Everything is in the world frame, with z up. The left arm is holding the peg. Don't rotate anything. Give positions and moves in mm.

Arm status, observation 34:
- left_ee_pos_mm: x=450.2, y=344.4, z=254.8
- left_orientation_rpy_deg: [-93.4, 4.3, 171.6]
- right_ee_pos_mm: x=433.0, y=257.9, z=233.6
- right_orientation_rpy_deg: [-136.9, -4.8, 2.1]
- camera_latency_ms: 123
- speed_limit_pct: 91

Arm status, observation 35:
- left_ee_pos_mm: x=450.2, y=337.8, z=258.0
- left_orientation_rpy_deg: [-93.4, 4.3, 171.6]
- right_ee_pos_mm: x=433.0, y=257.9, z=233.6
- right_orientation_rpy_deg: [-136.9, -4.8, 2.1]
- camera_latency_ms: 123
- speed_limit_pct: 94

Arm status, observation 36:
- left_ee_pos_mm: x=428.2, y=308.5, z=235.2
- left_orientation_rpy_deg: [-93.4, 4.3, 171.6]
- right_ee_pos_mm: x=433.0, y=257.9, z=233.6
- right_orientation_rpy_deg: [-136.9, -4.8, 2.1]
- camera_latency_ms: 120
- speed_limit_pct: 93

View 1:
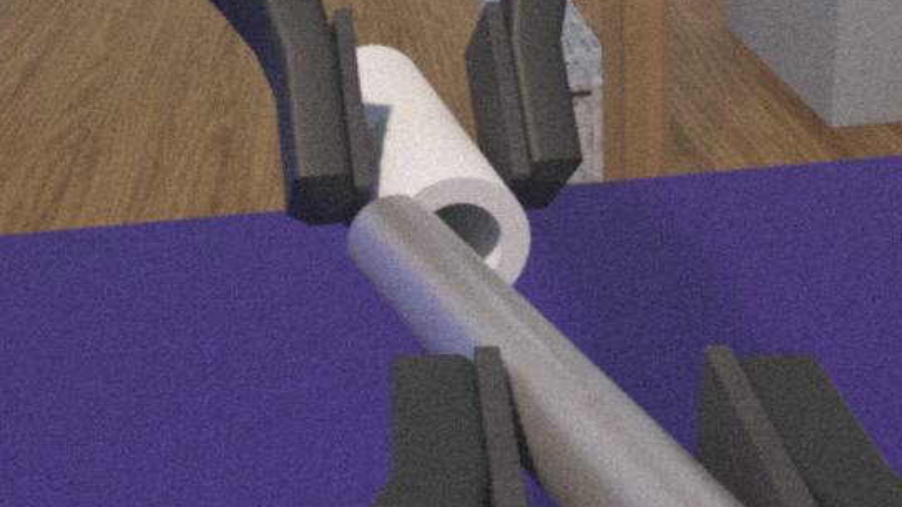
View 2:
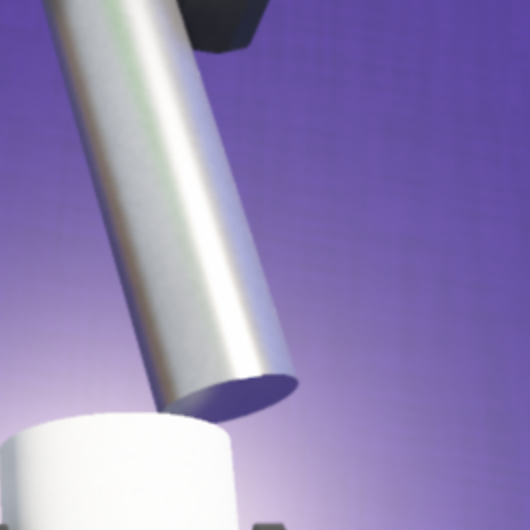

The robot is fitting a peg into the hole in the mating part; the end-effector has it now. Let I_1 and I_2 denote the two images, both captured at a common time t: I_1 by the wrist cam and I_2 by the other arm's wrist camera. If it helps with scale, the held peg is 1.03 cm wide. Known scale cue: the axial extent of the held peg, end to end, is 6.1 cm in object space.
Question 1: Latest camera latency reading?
120 ms
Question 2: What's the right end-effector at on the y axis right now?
257.9
